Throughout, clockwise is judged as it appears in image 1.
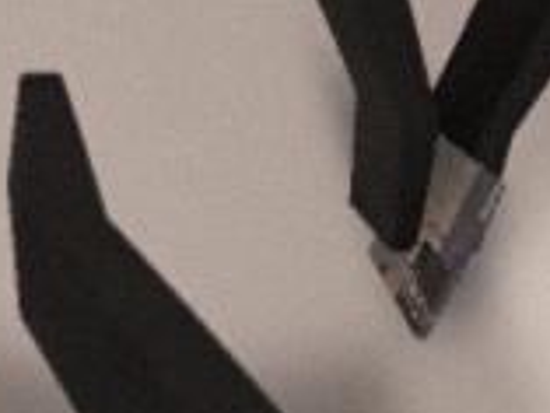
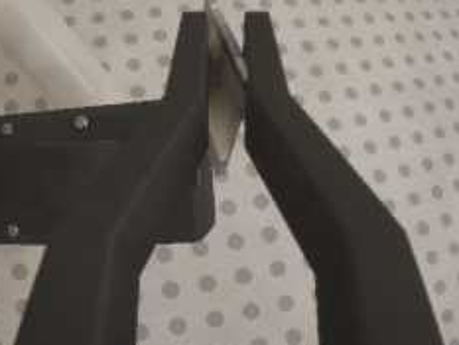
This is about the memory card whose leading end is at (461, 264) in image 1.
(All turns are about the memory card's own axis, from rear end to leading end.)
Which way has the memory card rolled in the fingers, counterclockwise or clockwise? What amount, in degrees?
17.8 degrees clockwise
